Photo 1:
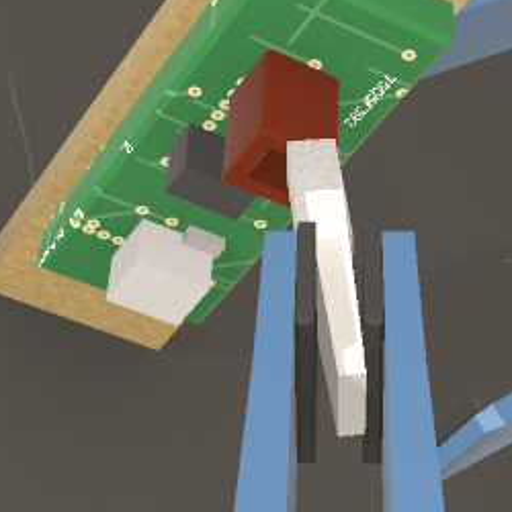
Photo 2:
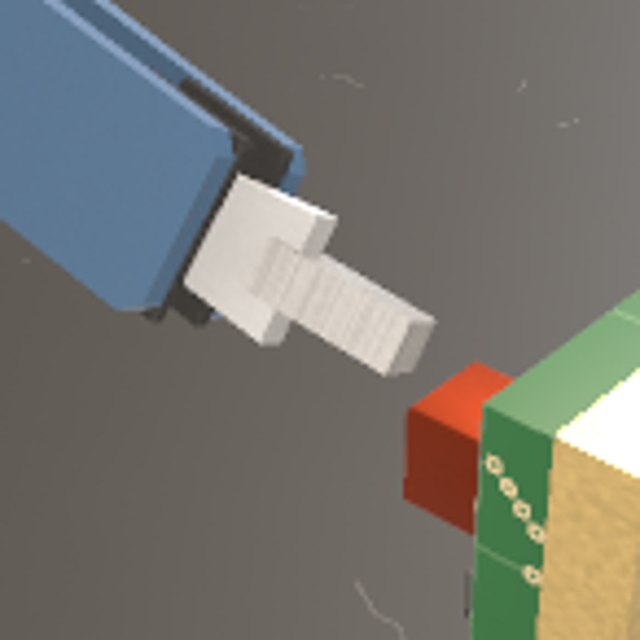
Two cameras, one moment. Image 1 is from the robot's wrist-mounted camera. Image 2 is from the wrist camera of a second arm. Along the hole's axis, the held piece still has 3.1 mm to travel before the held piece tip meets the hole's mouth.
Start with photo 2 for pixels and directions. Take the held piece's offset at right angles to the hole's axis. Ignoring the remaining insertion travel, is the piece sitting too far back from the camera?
No.
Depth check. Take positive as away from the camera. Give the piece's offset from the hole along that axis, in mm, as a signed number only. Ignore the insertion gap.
-4.6
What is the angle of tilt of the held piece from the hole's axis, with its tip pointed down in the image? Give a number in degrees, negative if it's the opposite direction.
5
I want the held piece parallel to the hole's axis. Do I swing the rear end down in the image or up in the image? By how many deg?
5° down
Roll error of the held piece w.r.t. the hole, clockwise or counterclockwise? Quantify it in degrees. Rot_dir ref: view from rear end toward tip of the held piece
30° counterclockwise
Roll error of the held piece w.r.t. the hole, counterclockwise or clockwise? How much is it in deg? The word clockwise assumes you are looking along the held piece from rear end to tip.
30° counterclockwise
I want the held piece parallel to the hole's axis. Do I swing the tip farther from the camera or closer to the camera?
closer
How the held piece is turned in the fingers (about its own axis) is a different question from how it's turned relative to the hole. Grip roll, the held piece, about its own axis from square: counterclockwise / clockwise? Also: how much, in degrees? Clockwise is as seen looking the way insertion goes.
0°
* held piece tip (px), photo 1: (310, 157)
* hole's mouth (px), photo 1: (279, 173)
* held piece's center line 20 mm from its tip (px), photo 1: (332, 291)
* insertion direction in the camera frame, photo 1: [0.02, -0.67, 0.74]
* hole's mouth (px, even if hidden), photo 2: (437, 429)
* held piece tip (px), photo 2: (411, 347)
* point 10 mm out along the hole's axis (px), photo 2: (349, 384)
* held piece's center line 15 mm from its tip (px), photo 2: (273, 265)
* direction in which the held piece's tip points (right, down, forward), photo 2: [0.79, 0.51, -0.35]
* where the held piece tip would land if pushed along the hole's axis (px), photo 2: (440, 362)
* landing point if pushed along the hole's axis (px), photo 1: (311, 136)
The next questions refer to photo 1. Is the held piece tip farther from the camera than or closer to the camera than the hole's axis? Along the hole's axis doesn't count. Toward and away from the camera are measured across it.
closer
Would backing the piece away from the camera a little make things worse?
No
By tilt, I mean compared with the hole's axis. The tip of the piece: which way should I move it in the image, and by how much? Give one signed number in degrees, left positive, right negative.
-7°
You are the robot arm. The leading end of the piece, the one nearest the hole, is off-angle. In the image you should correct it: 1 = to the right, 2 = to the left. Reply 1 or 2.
1
